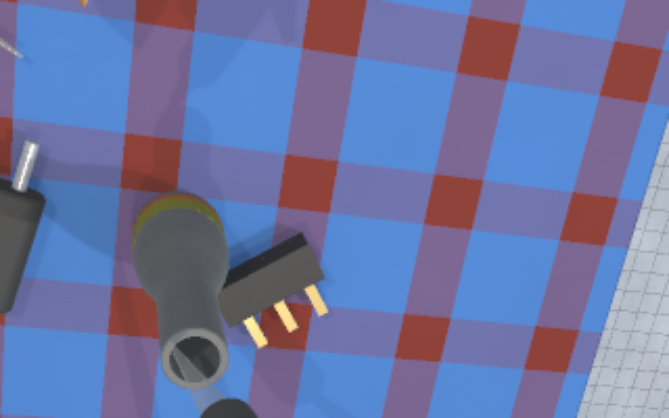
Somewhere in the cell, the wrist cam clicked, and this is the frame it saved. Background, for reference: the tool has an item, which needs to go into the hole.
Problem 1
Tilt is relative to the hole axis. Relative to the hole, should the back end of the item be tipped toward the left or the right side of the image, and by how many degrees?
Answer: Toward the left side, 13 degrees
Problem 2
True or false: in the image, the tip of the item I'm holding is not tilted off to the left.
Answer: False
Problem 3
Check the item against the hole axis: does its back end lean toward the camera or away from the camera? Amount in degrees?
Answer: Away, 1°
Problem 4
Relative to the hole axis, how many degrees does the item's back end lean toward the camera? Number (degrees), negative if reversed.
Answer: -1
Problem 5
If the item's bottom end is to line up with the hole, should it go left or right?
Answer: Right
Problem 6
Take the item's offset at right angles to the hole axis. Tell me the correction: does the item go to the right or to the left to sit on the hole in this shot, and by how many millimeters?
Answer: To the right, 5 millimeters
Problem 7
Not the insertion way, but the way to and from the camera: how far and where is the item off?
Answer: 5 mm too close to the camera
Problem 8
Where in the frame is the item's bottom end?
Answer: (173, 348)
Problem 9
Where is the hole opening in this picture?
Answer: (195, 359)
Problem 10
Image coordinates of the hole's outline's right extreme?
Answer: (220, 356)
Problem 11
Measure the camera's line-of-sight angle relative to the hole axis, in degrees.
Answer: 25°
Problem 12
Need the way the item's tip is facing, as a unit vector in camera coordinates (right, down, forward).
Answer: [-0.40, -0.41, 0.82]
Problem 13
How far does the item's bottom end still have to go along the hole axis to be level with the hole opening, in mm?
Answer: 3 mm
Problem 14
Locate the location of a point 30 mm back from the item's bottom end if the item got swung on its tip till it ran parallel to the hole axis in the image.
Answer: (179, 406)
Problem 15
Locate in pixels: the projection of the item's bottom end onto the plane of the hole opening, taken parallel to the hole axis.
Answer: (173, 344)
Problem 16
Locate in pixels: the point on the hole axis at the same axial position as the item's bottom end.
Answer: (195, 364)
